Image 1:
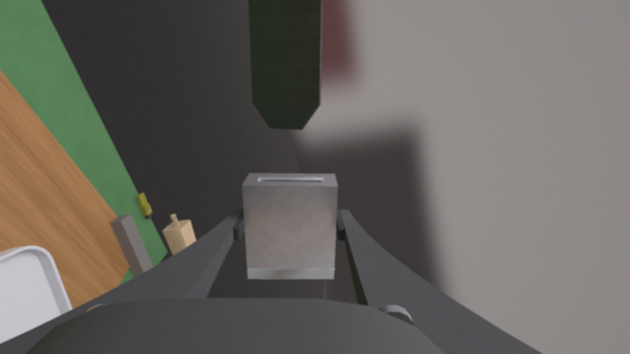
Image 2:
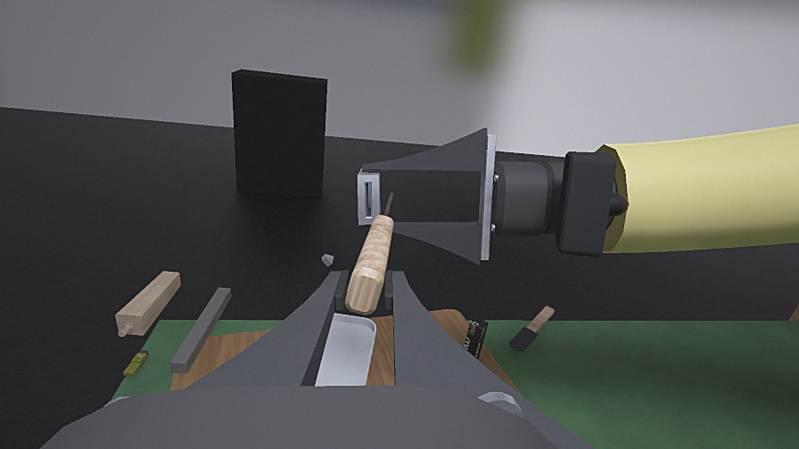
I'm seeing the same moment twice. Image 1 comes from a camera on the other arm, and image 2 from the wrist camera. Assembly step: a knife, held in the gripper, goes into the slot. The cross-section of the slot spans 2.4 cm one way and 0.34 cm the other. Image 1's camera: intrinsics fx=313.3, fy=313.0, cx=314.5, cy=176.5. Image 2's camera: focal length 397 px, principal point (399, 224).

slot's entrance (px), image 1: (291, 179)
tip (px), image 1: (286, 128)
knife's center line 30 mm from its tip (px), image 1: (285, 28)
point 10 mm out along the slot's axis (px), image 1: (290, 154)
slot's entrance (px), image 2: (368, 200)
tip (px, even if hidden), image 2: (387, 207)
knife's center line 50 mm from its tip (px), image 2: (382, 226)
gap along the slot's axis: 22.1 mm
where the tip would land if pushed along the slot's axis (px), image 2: (387, 201)
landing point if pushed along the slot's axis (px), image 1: (287, 192)
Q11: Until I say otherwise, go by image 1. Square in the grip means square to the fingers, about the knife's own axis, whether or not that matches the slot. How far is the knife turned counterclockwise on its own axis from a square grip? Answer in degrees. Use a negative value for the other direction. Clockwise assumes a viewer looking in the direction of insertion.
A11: -16.0
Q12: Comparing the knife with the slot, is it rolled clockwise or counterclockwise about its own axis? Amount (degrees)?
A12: clockwise, 16.0 degrees
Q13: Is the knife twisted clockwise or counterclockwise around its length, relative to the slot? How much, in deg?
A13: clockwise, 16.0 degrees
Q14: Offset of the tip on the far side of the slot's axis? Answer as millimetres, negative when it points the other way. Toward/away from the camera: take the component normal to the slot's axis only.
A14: -13.5
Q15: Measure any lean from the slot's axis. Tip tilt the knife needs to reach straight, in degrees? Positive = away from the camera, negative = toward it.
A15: +3.1°
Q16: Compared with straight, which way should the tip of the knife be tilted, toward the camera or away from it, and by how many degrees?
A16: Away from the camera, 3.1°
